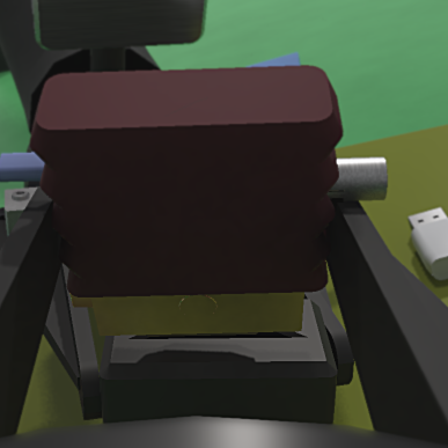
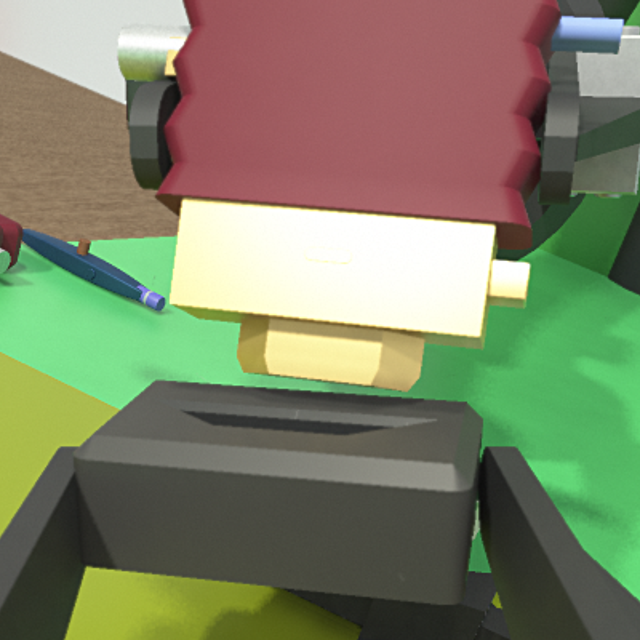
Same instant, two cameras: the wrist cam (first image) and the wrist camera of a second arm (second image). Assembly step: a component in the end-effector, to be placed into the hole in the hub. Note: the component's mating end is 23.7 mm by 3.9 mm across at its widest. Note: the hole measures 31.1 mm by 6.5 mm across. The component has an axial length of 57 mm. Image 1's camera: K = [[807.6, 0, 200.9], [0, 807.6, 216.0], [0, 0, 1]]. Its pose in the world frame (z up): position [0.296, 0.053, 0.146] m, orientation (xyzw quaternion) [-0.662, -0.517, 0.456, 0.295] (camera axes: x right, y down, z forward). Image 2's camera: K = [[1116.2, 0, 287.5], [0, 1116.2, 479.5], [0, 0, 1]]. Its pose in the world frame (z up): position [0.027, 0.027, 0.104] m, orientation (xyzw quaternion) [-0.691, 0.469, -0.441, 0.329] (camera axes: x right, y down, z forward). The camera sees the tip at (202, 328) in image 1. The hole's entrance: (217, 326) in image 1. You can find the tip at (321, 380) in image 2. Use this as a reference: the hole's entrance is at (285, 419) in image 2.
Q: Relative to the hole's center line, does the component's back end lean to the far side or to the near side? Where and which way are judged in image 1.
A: Near side
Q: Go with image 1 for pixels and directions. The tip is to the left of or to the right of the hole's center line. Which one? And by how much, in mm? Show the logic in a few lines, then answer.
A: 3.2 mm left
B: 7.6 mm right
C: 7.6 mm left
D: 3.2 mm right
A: Tip at (202, 328), hole at (217, 326)
Gap along the axis ≈ 3.4 mm
Pushed straight in, it lands at (202, 342)
Its miss has a component of 15.6 px left
Scale that way ≈ 4.92 px/mm
Offset = 15.6 / 4.92 = 3.2 mm
=> A
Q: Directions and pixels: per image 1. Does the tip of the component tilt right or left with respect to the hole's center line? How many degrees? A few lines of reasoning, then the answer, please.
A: Tip at (202, 328)
50 mm back along its center line: (187, 134)
If it were straight, that would be at (201, 81)
The difference has a component of 12.1 px left
At about 6.13 px/mm, that's 12.1 / 6.13 = 2.0 mm
Its back end leans asin(2.0 / 50) = 2° that way, so its tip points right
=> 2° right
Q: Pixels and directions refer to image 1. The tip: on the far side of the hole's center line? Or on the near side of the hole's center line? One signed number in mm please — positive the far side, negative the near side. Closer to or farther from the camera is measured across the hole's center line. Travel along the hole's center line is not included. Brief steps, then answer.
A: Image 1: tip at (202, 328), hole at (217, 326)
Image 2: tip at (321, 380), hole at (285, 419)
Let g be the gap along the axis, d the offset away from image 1's camera, and s the offset to the right in image 1
s ≈ -3.2 mm
In image 1 it looks -0.3 mm out along the axis: 0.85 g + 0.53 d + 0.01 s = -0.3
In image 2 it looks 4.8 mm out along the axis: 0.95 g - 0.31 d + 0.07 s = 4.8
Solving: g = 3.4 mm, d = -5.9 mm
=> -5.9
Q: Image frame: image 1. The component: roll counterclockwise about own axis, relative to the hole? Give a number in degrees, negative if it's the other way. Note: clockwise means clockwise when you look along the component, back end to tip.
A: -2
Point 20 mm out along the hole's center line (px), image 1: (218, 240)
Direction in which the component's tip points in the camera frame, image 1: [0.05, 0.69, 0.72]
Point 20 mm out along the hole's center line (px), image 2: (286, 253)
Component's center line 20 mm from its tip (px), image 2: (342, 220)
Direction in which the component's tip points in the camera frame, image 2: [-0.13, 0.99, 0.02]
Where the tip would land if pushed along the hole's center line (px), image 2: (321, 407)
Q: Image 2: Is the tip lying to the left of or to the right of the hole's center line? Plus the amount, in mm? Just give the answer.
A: 4.4 mm right
